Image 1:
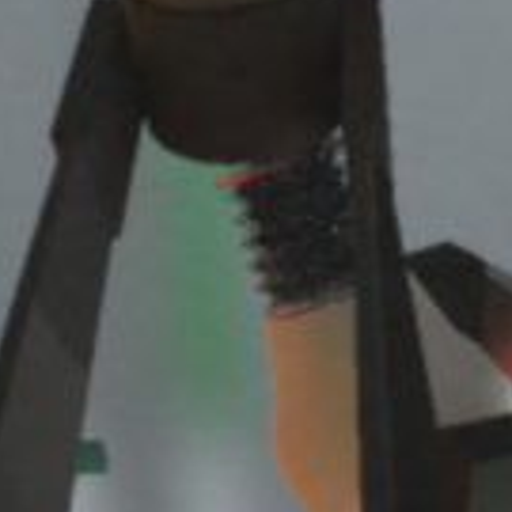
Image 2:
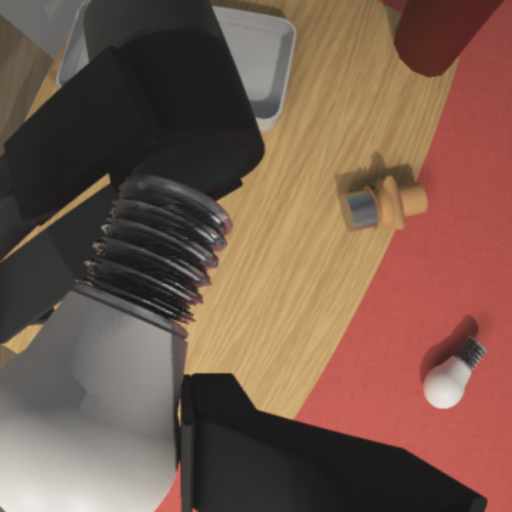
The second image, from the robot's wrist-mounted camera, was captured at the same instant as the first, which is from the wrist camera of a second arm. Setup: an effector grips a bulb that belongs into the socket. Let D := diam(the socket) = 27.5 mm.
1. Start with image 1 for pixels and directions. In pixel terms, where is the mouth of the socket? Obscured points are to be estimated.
(248, 110)
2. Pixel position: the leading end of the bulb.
(279, 155)
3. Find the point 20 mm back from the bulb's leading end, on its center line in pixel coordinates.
(322, 262)
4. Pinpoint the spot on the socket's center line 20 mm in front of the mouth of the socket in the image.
(263, 203)
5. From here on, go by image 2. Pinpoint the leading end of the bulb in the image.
(178, 203)
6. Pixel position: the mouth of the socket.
(189, 170)
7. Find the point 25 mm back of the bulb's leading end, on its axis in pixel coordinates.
(130, 312)
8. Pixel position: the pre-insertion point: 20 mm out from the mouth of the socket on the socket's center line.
(210, 254)
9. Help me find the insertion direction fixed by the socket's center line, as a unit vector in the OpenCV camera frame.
[-0.22, -0.97, 0.14]
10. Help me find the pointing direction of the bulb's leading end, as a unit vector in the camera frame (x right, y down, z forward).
[0.39, -0.91, 0.13]
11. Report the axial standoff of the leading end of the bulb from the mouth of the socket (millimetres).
8.2
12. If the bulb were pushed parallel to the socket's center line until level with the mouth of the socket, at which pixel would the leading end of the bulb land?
(170, 169)
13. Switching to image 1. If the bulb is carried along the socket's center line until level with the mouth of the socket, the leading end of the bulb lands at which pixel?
(274, 115)
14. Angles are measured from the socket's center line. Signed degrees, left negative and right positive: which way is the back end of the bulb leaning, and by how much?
+12°
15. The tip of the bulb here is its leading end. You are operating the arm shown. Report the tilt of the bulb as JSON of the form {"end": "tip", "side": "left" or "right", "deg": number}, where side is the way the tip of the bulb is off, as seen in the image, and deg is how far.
{"end": "tip", "side": "left", "deg": 12}
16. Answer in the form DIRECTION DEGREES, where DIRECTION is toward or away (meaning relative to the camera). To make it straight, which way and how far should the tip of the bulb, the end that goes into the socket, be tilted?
toward 33
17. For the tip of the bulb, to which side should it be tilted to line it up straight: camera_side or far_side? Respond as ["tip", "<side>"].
["tip", "camera_side"]
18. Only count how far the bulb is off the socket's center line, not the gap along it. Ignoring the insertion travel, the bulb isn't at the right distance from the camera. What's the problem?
It's too close to the camera.
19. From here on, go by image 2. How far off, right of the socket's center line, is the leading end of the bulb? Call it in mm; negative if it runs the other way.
-4.0
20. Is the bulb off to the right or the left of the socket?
It's off to the left.
